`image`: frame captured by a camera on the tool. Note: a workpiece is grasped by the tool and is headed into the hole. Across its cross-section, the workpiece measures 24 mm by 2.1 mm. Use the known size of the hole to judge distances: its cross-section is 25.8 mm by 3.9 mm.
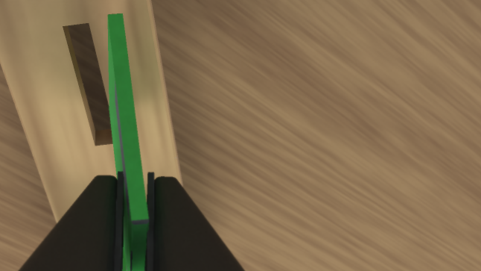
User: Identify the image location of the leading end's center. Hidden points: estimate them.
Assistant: (115, 64)
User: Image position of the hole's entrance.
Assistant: (92, 88)
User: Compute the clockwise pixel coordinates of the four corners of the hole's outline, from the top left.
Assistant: (62, 26), (88, 22), (117, 143), (95, 145)
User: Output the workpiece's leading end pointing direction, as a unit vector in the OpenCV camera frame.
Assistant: [-0.11, -0.89, 0.45]
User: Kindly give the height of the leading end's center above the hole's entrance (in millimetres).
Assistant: 3 mm
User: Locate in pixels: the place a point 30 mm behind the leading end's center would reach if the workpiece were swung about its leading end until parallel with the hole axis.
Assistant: (115, 222)
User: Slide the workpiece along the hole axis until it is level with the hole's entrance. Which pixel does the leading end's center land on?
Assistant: (115, 51)
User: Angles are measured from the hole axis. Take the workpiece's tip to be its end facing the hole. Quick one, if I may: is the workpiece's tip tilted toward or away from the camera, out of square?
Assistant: Toward
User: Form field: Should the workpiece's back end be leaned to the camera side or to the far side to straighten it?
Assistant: The back end should be leaned 13° to the camera side.
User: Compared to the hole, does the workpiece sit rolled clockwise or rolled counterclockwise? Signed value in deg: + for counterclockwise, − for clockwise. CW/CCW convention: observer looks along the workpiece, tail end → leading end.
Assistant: -9
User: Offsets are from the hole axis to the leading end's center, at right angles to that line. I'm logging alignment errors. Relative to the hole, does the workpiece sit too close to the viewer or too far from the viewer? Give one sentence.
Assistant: It sits too close to the viewer.
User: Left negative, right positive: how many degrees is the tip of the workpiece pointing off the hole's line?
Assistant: -6°
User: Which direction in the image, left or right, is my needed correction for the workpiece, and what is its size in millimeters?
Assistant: Left, 3 mm
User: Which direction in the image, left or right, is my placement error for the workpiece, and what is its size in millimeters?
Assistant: Right, 3 mm
